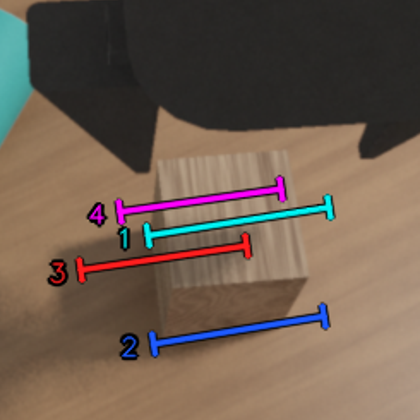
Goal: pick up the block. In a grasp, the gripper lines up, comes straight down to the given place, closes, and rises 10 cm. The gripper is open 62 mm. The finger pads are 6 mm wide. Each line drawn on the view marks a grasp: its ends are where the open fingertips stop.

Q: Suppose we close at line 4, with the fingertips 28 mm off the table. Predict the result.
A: It's held firmly, and lifts cleanly.
